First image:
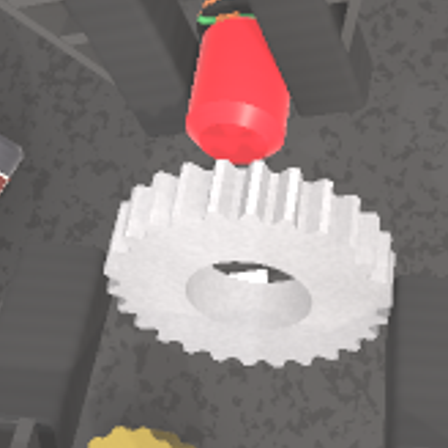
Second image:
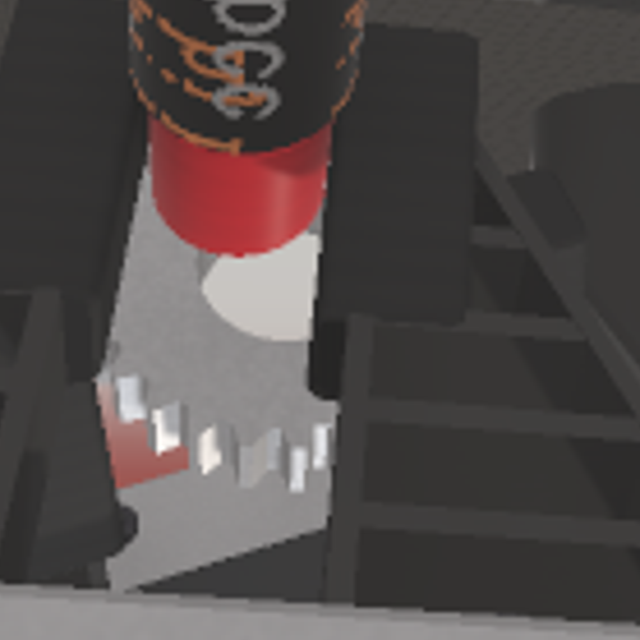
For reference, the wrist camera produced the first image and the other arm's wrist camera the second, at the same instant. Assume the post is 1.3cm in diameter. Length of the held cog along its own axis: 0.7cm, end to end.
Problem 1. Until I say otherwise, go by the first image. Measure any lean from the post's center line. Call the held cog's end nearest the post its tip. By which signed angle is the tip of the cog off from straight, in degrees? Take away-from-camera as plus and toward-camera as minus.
+4.9°

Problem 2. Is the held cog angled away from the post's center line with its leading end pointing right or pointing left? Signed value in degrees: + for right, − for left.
0.4

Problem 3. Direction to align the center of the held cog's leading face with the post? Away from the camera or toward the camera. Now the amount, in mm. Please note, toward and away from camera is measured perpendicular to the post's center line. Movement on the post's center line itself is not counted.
Toward, 0.3 mm
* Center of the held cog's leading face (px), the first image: [256, 248]
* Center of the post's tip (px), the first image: [233, 144]
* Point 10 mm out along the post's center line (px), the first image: [222, 209]
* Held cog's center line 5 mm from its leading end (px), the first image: [251, 282]
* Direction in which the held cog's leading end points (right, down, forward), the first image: [0.05, -0.83, 0.56]
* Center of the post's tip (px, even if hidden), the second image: [238, 193]
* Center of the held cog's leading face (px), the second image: [289, 260]
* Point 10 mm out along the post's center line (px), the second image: [235, 255]
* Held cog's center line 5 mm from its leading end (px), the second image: [288, 291]
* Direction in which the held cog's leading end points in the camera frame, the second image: [0.13, -0.65, -0.75]
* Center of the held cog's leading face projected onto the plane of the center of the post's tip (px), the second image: [298, 170]
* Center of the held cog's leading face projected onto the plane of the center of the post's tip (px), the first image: [270, 152]
